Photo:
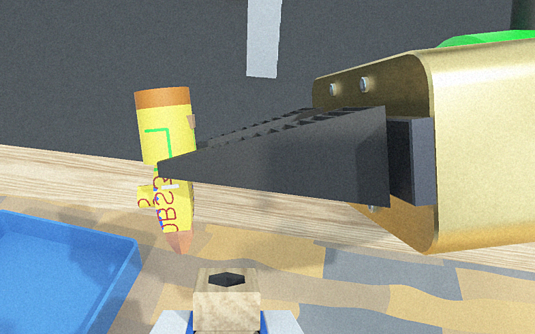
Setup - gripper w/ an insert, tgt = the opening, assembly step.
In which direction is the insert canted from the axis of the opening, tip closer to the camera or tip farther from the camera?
Farther

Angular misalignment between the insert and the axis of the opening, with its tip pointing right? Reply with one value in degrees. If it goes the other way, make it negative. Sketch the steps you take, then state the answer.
Tip at (182, 252)
50 mm back along its center line: (165, 121)
If it were straight, that would be at (181, 120)
The difference has a component of 15.0 px left
At about 2.73 px/mm, that's 15.0 / 2.73 = 5.5 mm
Its back end leans asin(5.5 / 50) = 6° that way, so its tip points right
Final answer: +6

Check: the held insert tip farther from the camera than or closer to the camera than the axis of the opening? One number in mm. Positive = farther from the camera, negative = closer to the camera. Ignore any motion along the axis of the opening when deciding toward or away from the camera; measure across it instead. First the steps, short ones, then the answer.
Tip at (182, 252), opening at (226, 279)
Gap along the axis ≈ 0.4 mm
Pushed straight in, it lands at (182, 253)
Its miss has a component of 26.5 px farther from the camera
Scale that way ≈ 0.95 px/mm
Offset = 26.5 / 0.95 = 27.9 mm
Final answer: +27.9
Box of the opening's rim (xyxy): [208, 272, 245, 286]
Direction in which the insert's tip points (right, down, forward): [0.11, 0.99, 0.14]
